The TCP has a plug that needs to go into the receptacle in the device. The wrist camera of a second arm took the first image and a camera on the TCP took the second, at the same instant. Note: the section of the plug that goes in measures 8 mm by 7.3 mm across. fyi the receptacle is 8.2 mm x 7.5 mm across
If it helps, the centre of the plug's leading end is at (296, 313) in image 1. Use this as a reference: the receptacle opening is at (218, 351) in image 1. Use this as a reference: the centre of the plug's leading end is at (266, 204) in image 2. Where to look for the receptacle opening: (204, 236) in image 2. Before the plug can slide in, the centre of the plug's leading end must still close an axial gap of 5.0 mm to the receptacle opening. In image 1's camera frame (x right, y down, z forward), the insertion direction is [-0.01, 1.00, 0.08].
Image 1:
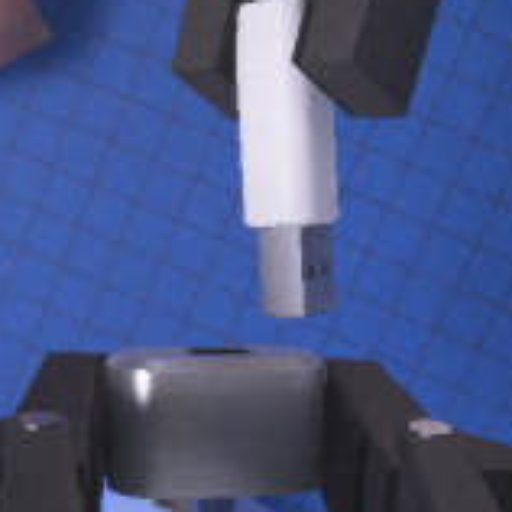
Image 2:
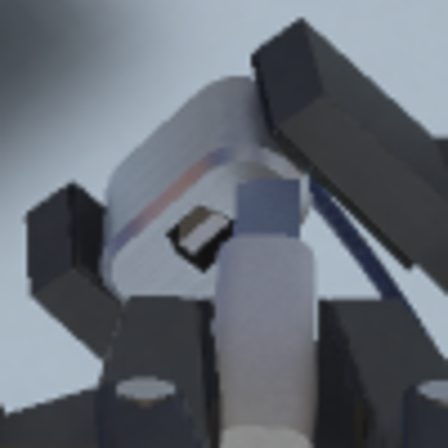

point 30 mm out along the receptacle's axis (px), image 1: (220, 123)
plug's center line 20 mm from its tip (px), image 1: (288, 162)
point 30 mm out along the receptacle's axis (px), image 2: (205, 401)
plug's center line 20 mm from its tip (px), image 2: (264, 319)
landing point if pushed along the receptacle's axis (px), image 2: (265, 181)
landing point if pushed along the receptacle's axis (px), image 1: (296, 350)
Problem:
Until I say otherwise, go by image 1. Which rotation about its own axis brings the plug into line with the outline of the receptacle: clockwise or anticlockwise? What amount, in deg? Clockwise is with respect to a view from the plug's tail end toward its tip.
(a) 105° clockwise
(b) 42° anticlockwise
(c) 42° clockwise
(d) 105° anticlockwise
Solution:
c
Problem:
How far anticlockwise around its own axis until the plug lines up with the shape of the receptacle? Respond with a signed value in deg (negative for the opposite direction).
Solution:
-42
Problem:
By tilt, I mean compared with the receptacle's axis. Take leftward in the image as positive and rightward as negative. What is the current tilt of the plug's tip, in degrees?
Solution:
-4°
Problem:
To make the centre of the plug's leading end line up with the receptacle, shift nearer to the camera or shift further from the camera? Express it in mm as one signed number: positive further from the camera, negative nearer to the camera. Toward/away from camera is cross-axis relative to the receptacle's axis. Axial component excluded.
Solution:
-2.8
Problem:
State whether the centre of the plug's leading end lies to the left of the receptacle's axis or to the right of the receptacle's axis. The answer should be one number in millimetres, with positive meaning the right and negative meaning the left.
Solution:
10.3
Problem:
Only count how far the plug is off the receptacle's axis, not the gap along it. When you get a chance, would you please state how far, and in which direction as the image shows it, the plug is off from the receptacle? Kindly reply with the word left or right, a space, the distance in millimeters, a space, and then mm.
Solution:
right 10.3 mm
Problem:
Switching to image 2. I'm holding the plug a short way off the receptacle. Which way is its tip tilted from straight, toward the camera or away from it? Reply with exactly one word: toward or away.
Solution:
toward
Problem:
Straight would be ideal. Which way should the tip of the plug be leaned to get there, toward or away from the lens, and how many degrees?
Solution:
Away from the lens, 3°
